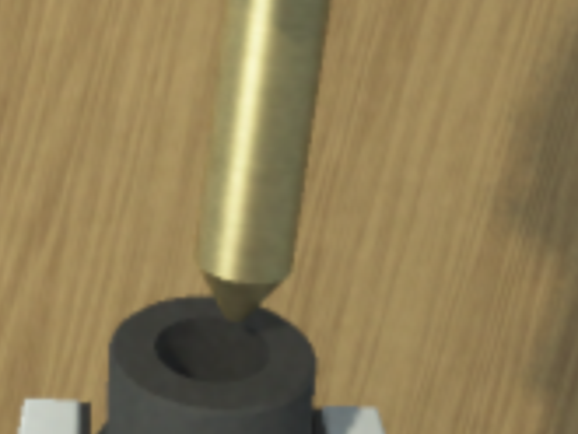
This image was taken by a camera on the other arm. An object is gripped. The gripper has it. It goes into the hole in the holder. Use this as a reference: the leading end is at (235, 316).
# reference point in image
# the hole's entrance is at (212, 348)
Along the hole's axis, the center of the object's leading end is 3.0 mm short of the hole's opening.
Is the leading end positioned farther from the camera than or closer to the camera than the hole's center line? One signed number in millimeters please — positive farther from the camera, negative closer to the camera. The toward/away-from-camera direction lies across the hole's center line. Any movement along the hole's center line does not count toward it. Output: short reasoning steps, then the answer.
Leading end at (235, 316), hole at (212, 348)
Gap along the axis ≈ 3.0 mm
Pushed straight in, it lands at (233, 347)
Its miss has a component of 3.5 px farther from the camera
Scale that way ≈ 6.56 px/mm
Offset = 3.5 / 6.56 = 0.5 mm
Final answer: 0.5
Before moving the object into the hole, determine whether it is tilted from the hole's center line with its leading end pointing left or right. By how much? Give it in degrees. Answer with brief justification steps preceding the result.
Leading end at (235, 316)
20 mm back along its center line: (265, 93)
If it were straight, that would be at (248, 101)
The difference has a component of 16.6 px right
At about 12.51 px/mm, that's 16.6 / 12.51 = 1.3 mm
Its tail end leans asin(1.3 / 20) = 4° that way, so its leading end points left
Final answer: 4° left
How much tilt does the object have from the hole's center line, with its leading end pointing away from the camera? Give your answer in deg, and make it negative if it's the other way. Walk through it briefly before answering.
If it were straight, the object would be seen about 58° from end-on
It's seen about 65° from end-on
Its tail end leans 65 - 58 = 7° farther from the camera, so its leading end points closer to the camera
Final answer: -7
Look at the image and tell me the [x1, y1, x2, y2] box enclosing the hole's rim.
[154, 317, 270, 382]
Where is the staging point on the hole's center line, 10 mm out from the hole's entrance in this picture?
(217, 246)
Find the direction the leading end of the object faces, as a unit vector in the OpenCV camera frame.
[-0.09, 0.96, 0.25]
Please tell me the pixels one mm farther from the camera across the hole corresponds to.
6.6
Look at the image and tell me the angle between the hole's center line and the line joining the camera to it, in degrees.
56
